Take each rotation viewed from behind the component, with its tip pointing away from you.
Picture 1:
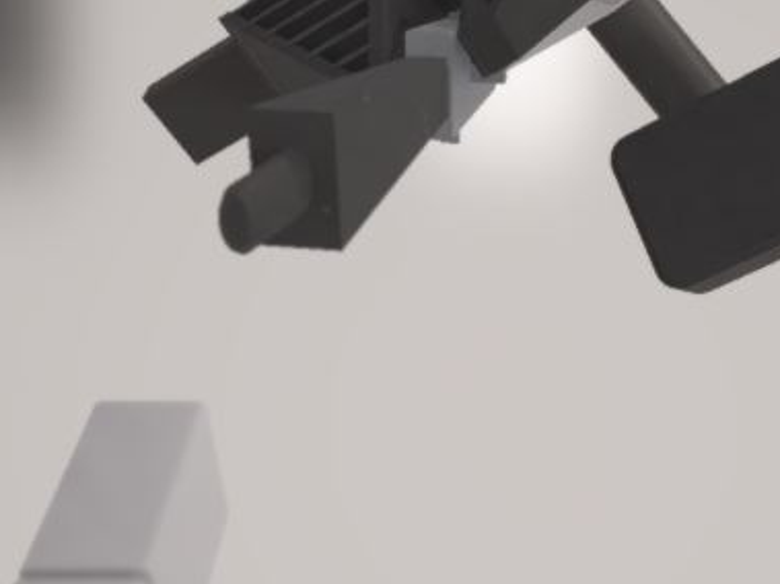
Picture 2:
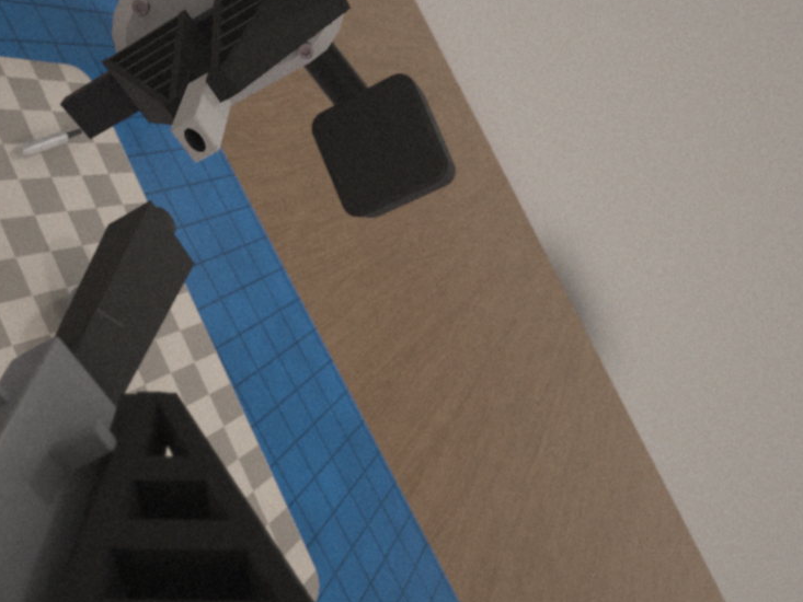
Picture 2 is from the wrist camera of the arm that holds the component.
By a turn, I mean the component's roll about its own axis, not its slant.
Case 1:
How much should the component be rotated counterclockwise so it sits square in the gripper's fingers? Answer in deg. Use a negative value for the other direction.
-30
